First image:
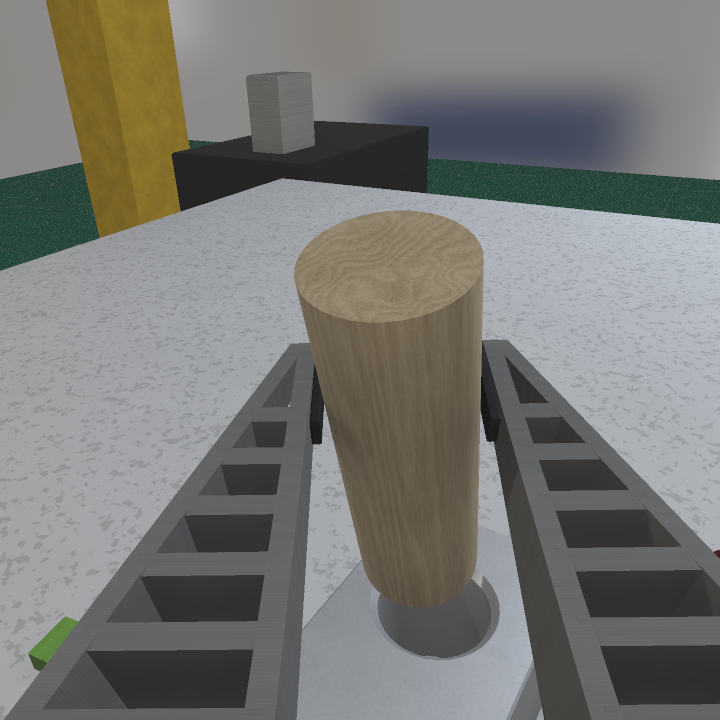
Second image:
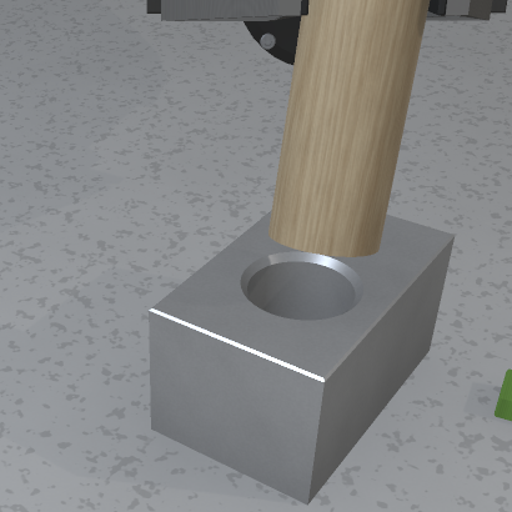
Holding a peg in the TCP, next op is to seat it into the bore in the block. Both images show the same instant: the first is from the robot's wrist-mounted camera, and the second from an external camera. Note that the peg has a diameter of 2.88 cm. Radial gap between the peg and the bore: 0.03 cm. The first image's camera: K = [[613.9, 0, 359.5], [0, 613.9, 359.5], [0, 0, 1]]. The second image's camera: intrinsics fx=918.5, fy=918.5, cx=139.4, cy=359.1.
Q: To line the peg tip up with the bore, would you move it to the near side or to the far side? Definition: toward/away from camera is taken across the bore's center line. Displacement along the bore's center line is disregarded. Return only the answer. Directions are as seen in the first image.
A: near side
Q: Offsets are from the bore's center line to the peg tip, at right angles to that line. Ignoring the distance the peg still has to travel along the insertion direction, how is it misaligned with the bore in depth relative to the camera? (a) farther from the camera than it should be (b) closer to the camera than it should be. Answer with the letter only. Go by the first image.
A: a
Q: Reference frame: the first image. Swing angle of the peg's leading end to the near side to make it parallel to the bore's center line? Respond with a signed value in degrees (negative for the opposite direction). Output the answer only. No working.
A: +16.3
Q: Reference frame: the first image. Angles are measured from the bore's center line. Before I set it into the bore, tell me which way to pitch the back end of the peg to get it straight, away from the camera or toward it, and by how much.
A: Away from the camera by 16.3°
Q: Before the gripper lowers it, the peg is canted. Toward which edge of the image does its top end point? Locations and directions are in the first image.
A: Left
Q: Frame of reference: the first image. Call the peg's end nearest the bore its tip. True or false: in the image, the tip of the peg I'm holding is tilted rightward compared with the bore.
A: True
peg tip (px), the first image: [418, 551]
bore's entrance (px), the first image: [434, 602]
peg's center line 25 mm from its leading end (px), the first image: [412, 495]
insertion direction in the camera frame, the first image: [0.02, 0.88, 0.47]
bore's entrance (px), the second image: [301, 284]
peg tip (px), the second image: [323, 240]
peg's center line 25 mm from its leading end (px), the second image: [340, 143]
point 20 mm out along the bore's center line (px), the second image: [308, 220]
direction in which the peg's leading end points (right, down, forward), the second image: [-0.09, 0.91, 0.39]
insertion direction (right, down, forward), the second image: [0.02, 0.78, 0.62]
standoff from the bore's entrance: 16 mm
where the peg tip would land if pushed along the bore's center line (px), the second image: [317, 289]
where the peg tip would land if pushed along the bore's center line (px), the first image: [417, 594]
